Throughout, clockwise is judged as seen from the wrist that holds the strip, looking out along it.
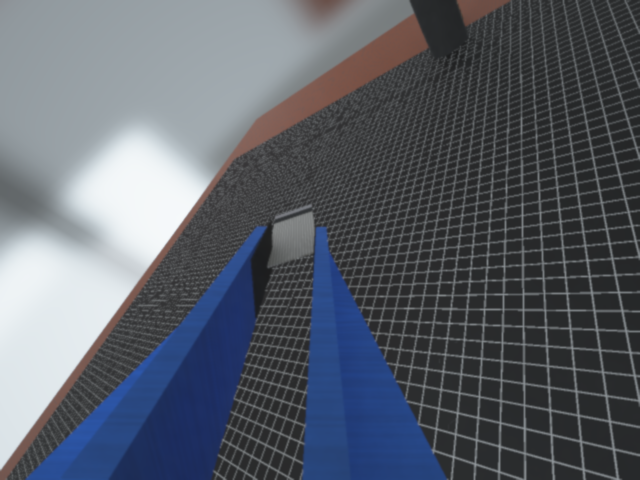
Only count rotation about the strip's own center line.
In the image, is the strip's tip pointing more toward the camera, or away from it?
Away
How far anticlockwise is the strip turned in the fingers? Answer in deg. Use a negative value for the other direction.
+18.8
